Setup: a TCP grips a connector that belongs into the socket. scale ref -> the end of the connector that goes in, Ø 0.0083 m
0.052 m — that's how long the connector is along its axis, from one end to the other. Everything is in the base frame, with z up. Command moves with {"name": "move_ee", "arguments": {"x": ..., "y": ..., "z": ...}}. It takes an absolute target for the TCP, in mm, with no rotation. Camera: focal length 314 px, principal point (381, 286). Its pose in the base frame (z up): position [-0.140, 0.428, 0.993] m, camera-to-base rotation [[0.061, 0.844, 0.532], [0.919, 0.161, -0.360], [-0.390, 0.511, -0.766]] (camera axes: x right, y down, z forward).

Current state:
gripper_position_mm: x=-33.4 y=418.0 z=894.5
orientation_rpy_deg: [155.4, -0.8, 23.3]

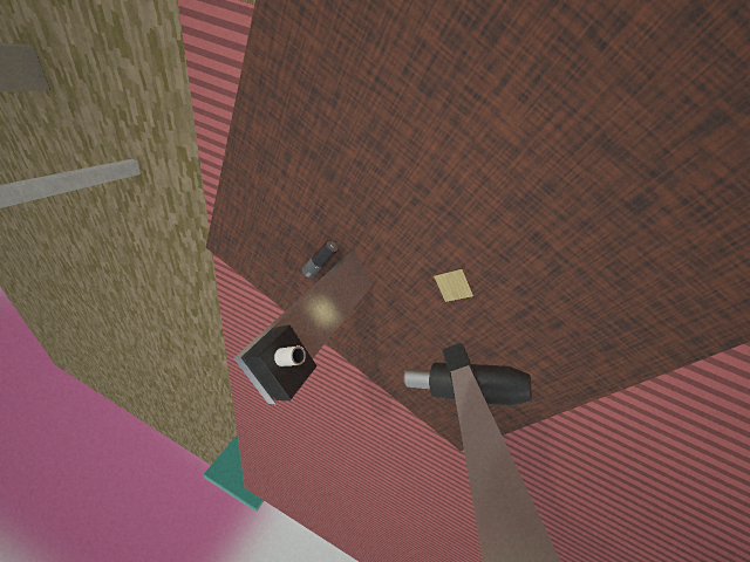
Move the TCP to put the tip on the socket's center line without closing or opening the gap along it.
{"name": "move_ee", "arguments": {"x": -43.2, "y": 413.8, "z": 884.4}}

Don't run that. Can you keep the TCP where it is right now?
{"name": "move_ee", "arguments": {"x": -33.4, "y": 418.0, "z": 894.5}}
